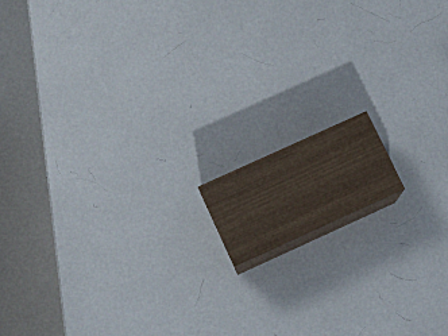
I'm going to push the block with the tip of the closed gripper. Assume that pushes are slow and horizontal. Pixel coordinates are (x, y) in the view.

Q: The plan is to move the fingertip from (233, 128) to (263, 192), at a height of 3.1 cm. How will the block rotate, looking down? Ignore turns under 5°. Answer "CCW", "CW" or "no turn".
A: CCW
